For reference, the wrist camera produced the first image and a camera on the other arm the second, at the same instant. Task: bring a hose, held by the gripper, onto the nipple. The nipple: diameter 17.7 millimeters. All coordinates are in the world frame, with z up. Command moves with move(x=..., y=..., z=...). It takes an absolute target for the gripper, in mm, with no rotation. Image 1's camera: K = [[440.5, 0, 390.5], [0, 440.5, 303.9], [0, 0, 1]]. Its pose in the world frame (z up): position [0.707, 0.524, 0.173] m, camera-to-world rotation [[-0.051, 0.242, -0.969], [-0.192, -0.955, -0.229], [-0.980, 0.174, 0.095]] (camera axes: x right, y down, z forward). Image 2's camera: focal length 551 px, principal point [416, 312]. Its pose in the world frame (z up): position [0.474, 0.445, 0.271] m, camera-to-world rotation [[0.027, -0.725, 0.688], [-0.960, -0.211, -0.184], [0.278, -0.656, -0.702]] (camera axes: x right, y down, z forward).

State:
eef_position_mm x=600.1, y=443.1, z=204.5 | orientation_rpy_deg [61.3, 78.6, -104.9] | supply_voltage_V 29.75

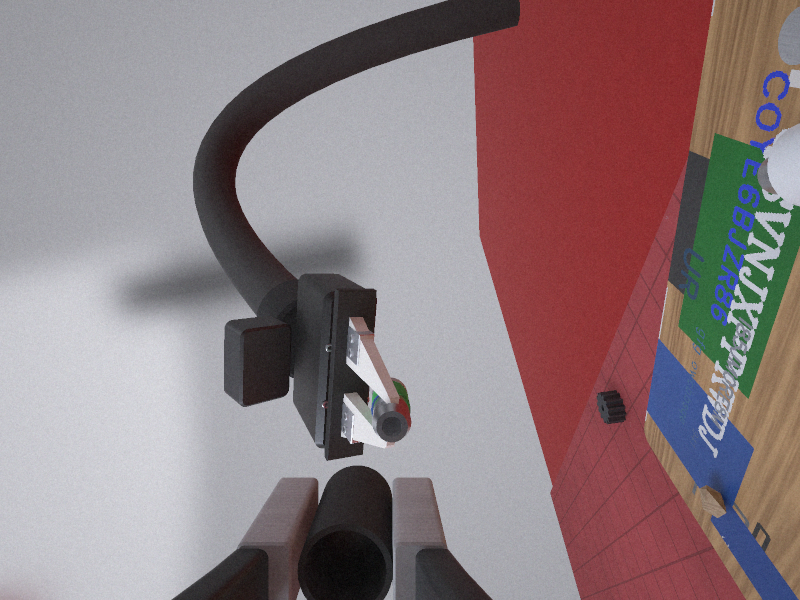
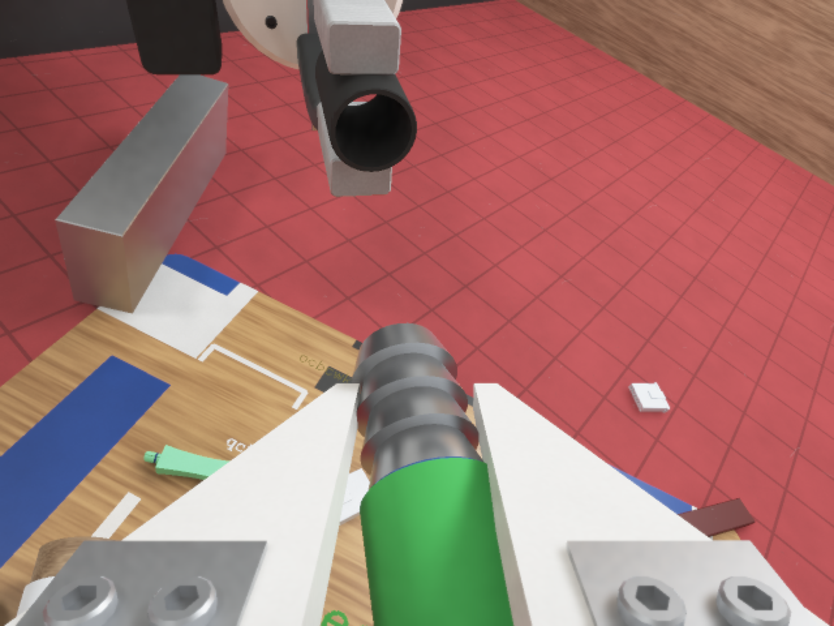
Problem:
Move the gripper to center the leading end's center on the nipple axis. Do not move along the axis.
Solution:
move(x=598.6, y=444.0, z=192.5)
